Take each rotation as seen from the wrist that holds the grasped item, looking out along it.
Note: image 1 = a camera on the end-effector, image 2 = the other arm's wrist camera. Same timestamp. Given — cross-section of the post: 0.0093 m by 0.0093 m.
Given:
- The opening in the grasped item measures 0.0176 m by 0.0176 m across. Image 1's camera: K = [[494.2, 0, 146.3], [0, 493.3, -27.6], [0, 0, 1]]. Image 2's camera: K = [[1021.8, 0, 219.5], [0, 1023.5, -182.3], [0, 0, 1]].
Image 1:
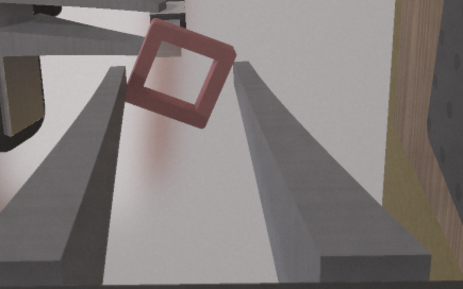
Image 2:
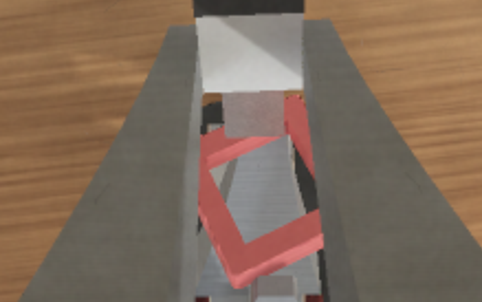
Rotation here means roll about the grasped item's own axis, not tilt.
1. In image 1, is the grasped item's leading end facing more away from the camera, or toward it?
away
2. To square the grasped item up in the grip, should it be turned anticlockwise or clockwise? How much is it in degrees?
anticlockwise, 24.0°
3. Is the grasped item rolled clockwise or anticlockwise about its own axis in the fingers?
clockwise
